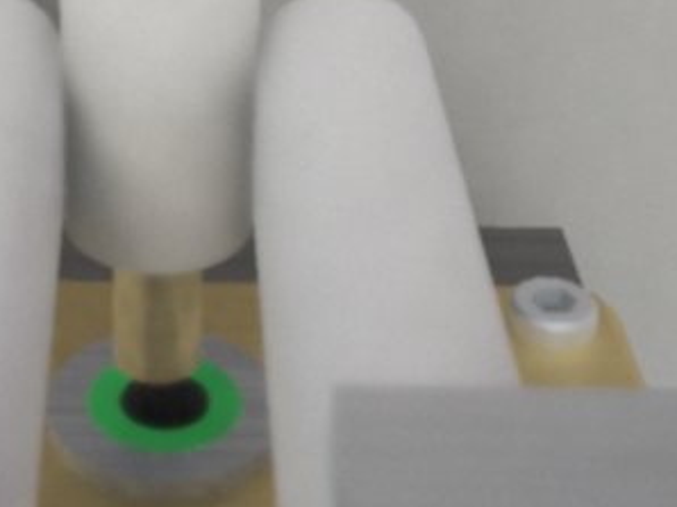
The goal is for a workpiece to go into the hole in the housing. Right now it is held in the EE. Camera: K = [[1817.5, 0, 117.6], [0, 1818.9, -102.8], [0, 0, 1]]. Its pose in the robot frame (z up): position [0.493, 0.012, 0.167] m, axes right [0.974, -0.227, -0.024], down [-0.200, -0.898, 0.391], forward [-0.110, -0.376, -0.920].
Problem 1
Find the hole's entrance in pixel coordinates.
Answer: (164, 401)

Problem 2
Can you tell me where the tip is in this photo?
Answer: (157, 366)

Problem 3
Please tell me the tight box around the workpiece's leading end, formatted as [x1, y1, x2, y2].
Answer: [127, 347, 187, 385]

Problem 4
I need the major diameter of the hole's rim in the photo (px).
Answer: 91 px

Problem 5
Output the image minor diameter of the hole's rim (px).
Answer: 59 px

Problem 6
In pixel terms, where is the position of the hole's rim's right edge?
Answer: (210, 401)

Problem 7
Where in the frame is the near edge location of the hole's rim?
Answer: (164, 431)

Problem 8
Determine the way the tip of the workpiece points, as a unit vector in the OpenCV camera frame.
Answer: [0.00, 0.92, 0.39]

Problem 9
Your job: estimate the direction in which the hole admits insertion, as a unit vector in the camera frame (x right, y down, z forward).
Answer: [0.00, 0.92, 0.39]

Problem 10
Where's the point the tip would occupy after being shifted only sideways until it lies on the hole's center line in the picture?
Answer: (164, 347)

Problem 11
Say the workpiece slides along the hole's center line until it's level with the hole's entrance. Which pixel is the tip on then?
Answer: (156, 420)

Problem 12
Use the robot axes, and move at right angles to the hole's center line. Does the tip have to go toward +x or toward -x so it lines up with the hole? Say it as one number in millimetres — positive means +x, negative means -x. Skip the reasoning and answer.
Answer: 0.5

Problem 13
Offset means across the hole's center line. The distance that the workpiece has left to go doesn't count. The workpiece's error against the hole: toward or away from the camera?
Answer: Toward

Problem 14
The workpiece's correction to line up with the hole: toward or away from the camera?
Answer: Away

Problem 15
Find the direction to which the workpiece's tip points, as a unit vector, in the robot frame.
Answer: [-0.22, -0.97, 0.00]

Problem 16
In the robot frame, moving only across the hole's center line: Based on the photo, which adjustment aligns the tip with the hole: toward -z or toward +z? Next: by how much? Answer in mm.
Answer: -z, 1.9 mm

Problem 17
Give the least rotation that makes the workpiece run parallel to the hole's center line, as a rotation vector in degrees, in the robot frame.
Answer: [0, 0, 0]
